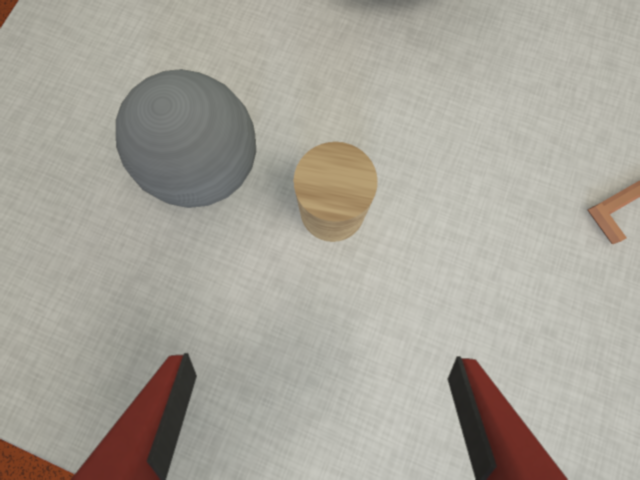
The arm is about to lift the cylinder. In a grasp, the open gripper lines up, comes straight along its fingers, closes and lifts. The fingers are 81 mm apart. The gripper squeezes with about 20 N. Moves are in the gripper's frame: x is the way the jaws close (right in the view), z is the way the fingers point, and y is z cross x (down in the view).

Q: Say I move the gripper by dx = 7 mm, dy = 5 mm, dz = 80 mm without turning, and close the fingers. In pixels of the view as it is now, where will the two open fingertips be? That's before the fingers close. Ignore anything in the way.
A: (254, 224) and (418, 225)

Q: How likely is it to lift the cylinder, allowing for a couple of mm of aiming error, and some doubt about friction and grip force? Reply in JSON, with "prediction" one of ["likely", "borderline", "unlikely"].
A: {"prediction": "unlikely"}

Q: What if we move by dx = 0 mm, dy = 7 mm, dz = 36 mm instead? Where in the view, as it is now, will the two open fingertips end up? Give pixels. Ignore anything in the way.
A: (223, 293) and (424, 295)

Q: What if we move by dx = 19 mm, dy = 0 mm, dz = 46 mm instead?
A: (271, 265) and (469, 267)
